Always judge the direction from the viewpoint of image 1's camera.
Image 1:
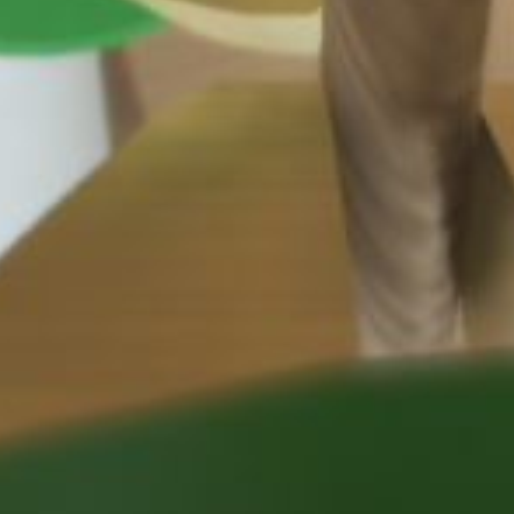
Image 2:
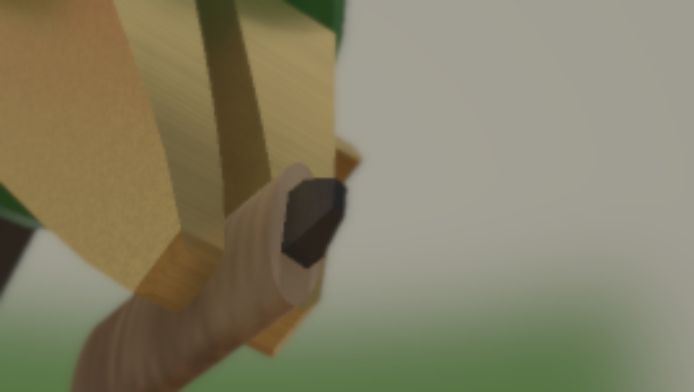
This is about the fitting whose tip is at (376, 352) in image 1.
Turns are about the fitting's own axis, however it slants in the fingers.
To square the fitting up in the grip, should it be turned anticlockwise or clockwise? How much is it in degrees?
Clockwise, 9 degrees

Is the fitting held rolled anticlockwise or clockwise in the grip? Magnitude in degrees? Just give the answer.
Anticlockwise, 9 degrees
